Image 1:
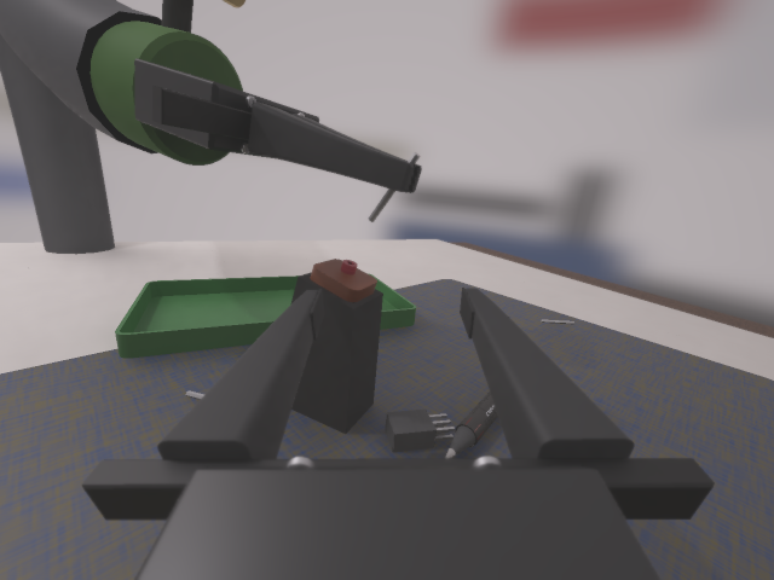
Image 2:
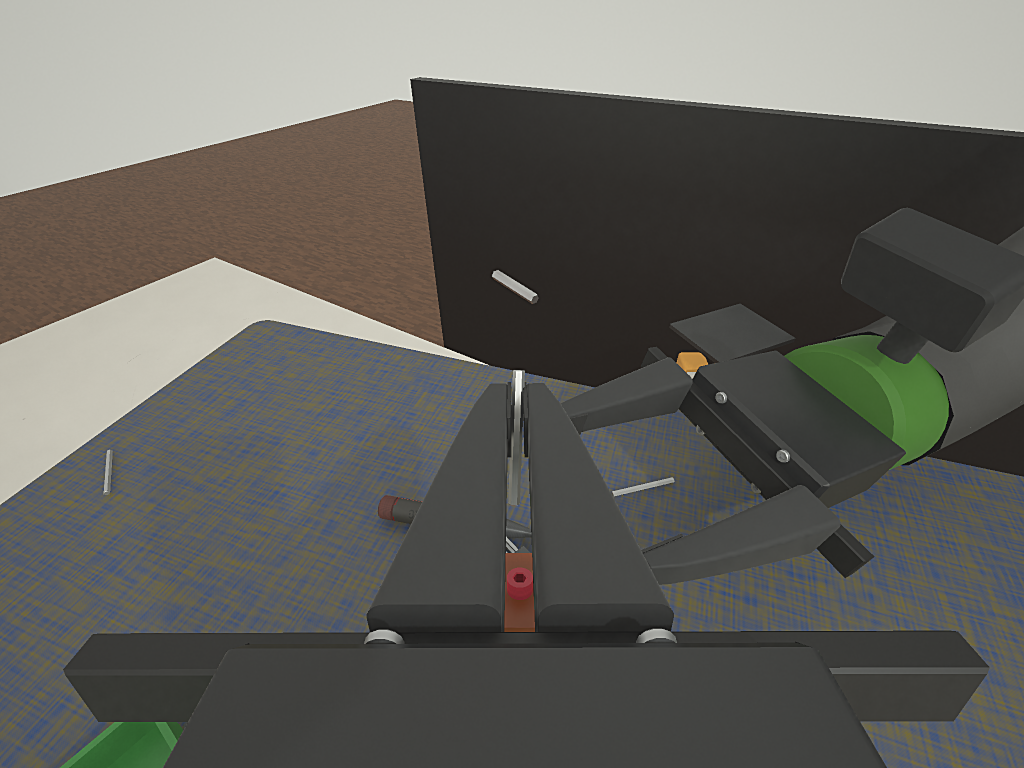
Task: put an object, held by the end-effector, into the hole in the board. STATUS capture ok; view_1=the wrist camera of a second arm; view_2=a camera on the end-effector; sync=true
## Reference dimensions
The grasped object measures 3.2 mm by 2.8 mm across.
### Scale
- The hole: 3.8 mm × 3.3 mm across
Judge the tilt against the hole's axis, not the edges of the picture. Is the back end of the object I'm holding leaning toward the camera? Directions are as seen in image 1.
Yes.

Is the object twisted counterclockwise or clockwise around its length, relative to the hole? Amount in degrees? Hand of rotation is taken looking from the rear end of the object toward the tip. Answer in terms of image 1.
0 degrees

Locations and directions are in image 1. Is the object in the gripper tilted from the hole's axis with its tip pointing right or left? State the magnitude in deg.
15 degrees left
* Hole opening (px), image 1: (350, 262)
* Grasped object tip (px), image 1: (370, 220)
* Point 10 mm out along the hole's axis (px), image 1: (356, 244)
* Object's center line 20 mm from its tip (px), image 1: (394, 186)
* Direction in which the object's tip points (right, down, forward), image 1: [-0.56, 0.65, 0.52]
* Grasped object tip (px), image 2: (513, 504)
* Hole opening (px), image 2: (519, 577)
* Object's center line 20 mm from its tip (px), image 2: (516, 432)
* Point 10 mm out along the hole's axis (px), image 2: (519, 550)
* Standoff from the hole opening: 23.9 mm
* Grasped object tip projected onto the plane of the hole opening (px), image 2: (514, 570)
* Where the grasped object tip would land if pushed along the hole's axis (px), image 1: (356, 264)
